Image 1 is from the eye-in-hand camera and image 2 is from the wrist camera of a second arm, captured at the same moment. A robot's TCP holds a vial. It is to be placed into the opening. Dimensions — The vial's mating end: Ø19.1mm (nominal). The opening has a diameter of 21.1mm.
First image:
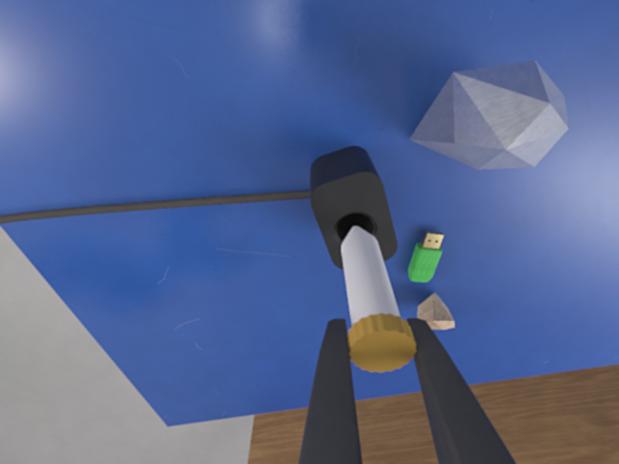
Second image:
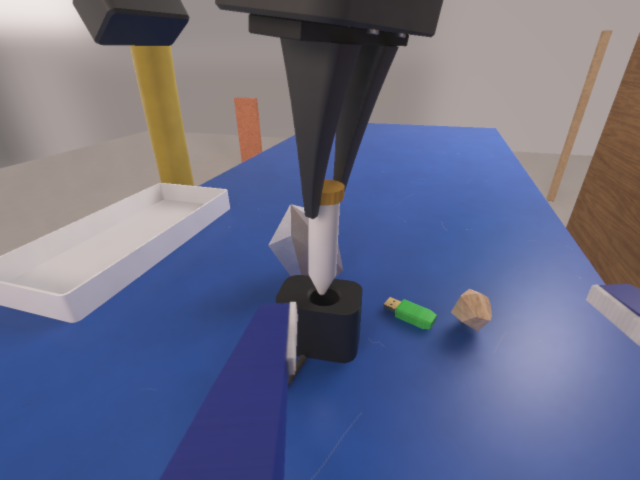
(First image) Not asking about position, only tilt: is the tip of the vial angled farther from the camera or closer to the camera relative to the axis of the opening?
closer
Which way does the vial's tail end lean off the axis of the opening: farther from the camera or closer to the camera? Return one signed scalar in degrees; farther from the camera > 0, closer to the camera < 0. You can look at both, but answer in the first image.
2.0
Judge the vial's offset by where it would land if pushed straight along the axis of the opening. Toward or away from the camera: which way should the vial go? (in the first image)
Away from the camera
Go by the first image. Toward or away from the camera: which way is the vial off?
Toward the camera
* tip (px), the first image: [355, 229]
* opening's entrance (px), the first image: [355, 231]
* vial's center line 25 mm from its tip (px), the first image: [361, 256]
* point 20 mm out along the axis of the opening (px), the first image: [360, 251]
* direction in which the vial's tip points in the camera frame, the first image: [0.00, -0.55, 0.83]
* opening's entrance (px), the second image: [324, 294]
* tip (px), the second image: [321, 292]
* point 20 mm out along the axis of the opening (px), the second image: [324, 271]
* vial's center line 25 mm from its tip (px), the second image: [322, 263]
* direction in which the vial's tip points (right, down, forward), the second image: [-0.02, 0.87, 0.49]
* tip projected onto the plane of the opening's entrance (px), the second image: [321, 294]
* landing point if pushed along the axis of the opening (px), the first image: [355, 228]
